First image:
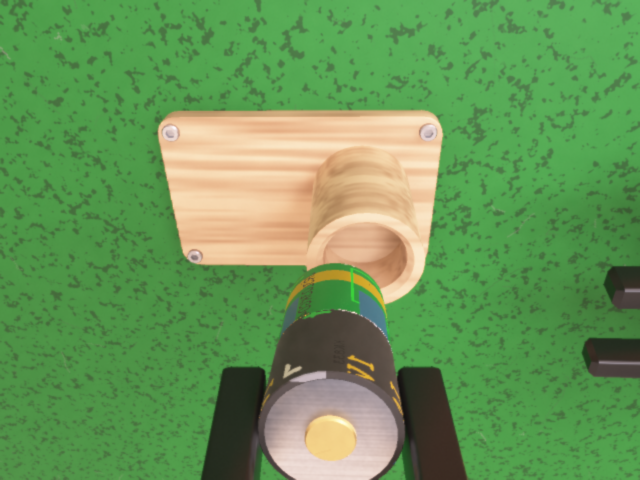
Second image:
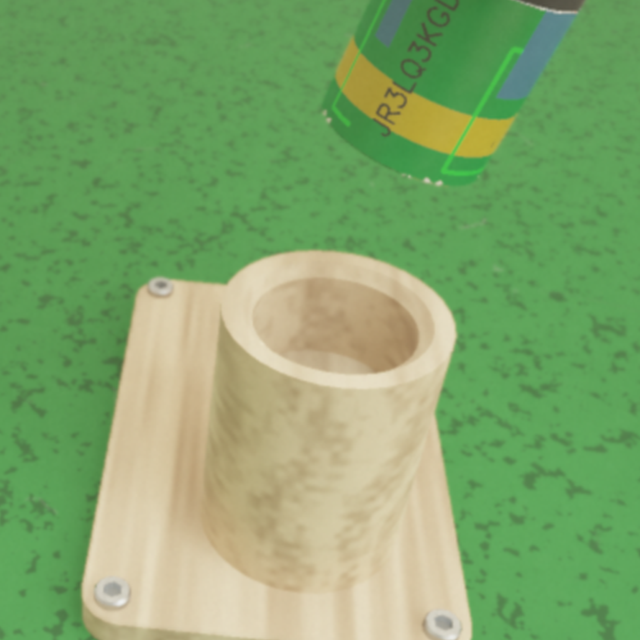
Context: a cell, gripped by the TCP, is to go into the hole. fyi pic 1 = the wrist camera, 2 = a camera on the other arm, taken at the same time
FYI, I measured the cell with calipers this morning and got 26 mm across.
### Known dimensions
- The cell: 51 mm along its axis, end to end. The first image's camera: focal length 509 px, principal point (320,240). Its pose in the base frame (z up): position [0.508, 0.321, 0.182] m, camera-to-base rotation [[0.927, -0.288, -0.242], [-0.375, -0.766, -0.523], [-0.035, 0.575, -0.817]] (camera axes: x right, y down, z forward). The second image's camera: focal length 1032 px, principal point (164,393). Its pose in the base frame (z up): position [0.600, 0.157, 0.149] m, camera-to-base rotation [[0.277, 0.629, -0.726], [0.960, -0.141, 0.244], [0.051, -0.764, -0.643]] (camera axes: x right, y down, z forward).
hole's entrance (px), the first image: (365,263)
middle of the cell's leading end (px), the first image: (335,307)
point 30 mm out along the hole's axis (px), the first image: (369,331)
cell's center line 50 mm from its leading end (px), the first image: (330,436)
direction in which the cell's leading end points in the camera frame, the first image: [0.05, -0.33, 0.94]
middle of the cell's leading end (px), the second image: (400,138)
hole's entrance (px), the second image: (337,314)
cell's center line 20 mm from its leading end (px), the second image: (467,13)
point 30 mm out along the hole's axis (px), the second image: (370,142)
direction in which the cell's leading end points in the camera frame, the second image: [-0.32, 0.71, 0.62]
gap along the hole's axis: 26.7 mm
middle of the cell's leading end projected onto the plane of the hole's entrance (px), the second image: (368,285)
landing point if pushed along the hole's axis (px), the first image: (336,248)

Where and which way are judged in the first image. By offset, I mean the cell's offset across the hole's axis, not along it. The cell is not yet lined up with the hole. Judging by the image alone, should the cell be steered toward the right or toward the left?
Toward the right

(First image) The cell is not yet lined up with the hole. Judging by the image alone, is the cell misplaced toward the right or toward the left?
Toward the left

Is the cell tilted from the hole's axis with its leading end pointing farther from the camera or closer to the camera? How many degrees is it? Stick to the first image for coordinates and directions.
farther, 16°

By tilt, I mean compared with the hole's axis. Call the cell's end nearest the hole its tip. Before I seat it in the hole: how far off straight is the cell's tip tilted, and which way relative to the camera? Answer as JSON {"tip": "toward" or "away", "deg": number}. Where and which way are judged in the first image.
{"tip": "away", "deg": 16}

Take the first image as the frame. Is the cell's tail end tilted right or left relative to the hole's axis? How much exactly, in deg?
0°

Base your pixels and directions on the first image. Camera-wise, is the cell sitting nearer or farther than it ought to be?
nearer

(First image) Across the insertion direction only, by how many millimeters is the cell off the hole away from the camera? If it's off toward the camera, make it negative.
-5.9 mm
